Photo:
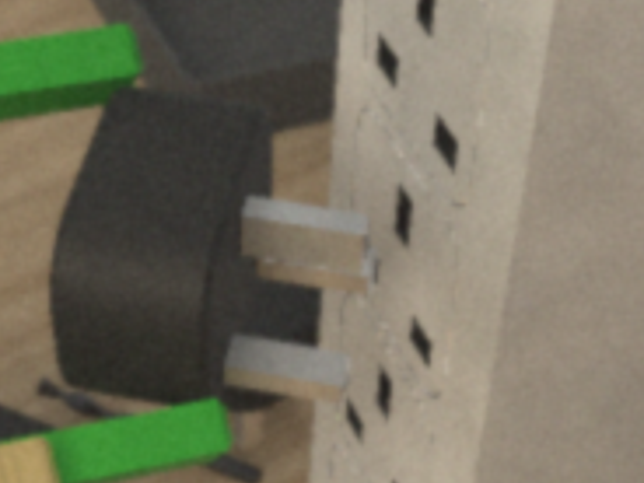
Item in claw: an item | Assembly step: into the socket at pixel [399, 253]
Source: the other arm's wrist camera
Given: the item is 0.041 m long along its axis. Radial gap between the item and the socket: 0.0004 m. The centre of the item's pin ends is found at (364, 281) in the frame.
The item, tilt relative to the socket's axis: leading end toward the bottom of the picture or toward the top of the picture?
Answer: Down
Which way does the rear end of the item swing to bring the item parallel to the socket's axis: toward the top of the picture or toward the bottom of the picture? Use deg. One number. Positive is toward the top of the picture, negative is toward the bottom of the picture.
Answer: -21
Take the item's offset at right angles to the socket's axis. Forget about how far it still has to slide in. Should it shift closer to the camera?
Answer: No
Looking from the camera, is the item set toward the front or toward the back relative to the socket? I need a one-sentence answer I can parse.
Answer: It is set toward the front.
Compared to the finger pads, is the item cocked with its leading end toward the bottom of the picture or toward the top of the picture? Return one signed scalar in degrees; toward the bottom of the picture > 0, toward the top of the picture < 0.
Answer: 24
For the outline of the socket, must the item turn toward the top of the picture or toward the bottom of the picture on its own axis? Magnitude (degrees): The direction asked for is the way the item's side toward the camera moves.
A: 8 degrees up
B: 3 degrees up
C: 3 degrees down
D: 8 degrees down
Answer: A
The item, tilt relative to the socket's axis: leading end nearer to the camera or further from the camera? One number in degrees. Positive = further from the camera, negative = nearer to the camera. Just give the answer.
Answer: -25
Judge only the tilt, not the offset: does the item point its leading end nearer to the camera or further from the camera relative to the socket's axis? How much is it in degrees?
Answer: 25 degrees nearer
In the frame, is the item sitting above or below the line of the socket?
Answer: Below
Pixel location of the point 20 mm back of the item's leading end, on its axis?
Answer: (231, 259)
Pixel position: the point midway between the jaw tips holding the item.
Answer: (177, 245)
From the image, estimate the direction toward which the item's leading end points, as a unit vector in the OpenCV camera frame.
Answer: [0.97, 0.18, -0.13]
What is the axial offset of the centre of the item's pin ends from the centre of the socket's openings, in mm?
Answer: 15
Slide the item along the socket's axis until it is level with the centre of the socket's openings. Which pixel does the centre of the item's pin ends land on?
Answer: (455, 261)
